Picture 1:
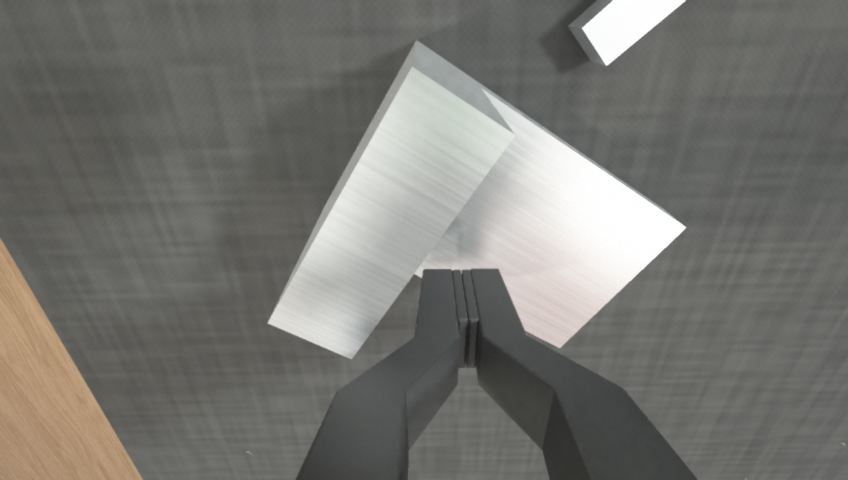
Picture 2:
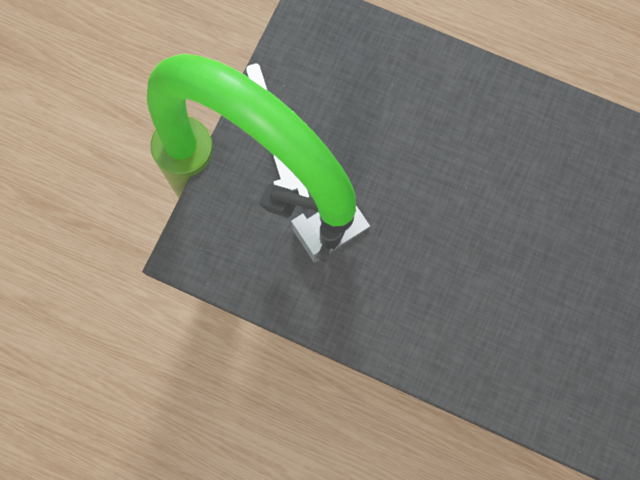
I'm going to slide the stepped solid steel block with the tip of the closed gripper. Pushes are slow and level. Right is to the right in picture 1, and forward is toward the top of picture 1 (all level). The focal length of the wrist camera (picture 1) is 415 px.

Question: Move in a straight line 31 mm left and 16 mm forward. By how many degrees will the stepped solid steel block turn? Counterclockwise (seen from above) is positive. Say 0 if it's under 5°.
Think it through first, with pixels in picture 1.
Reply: The push goes from [460, 292] to [345, 241].
In picture 1, it goes mostly left.
The center of mass is at [460, 208]. Projected to the push's height, it's at [463, 224].
The push's line passes below the center of mass.
Pushing left, below the center of mass, turns it clockwise.
Answer: -29
